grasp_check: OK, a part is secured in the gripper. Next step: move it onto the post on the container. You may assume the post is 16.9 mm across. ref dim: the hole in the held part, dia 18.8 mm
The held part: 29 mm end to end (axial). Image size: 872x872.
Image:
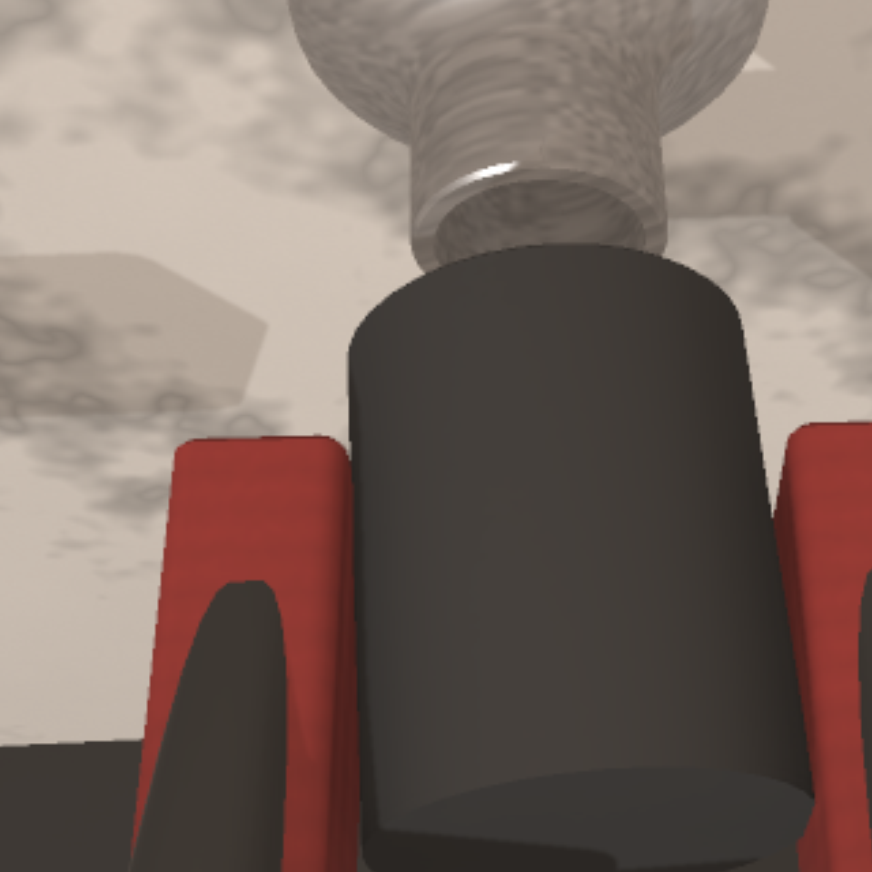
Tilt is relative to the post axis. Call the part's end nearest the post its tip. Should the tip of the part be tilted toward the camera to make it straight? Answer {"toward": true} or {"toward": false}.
{"toward": false}

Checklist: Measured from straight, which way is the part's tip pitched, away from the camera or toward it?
The tip is pitched 2° toward the camera.

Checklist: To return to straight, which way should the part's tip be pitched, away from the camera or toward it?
The tip should be pitched 2° away from the camera.

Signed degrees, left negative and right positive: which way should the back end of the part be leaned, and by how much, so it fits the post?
-3°

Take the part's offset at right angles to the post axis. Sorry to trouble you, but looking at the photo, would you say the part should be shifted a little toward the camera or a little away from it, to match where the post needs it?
away

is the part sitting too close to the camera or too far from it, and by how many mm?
too close to the camera, 5.0 mm

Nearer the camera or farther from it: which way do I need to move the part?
Farther from it.
